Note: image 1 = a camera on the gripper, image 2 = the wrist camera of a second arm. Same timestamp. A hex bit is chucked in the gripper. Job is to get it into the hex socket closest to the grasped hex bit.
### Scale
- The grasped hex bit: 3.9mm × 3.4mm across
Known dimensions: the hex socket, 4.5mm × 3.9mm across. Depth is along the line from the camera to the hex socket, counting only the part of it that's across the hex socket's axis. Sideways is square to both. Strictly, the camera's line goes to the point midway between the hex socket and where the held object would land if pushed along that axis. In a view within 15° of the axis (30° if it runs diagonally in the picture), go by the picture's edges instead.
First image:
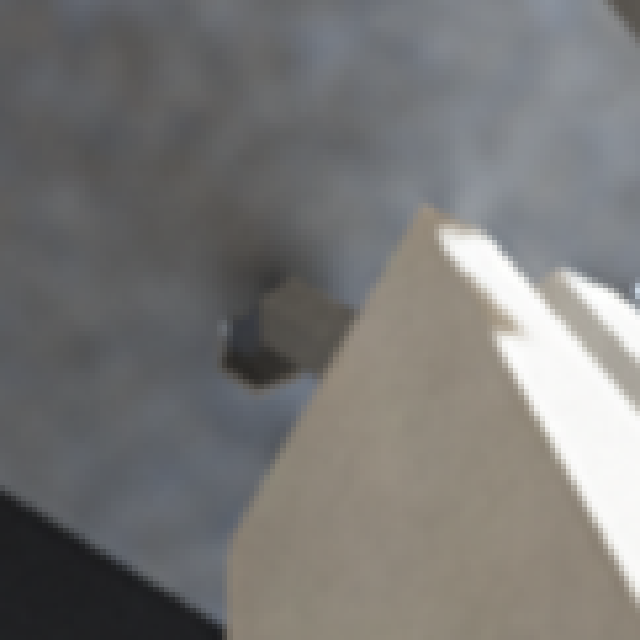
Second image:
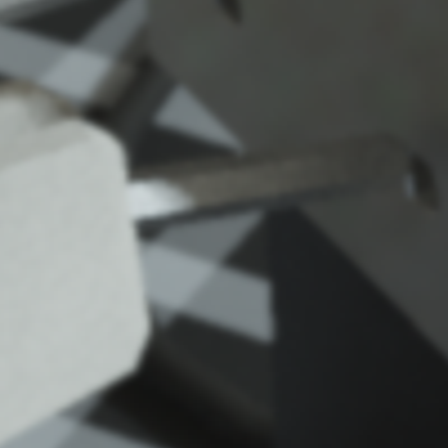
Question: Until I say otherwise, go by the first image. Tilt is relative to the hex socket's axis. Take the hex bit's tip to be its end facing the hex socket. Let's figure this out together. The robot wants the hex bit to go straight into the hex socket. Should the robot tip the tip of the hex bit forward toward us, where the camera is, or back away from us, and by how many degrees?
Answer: Forward toward us, 8 degrees.

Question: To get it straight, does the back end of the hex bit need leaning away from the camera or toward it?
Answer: Away from the camera

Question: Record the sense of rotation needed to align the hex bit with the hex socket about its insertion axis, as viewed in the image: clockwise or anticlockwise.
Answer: clockwise

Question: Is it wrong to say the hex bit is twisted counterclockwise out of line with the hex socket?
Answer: No

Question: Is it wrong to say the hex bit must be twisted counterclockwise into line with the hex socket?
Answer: Yes

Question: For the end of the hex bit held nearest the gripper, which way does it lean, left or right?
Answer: right

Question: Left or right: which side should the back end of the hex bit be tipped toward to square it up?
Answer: Left

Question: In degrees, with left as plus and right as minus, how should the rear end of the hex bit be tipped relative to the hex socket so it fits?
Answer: +10°

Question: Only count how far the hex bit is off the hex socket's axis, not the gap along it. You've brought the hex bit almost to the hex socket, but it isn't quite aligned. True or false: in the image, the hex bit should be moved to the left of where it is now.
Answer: True

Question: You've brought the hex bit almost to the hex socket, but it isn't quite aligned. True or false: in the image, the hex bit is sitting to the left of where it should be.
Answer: False

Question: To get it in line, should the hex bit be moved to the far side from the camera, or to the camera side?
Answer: To the far side from the camera, 1.7 mm.

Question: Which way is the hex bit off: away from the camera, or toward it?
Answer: toward
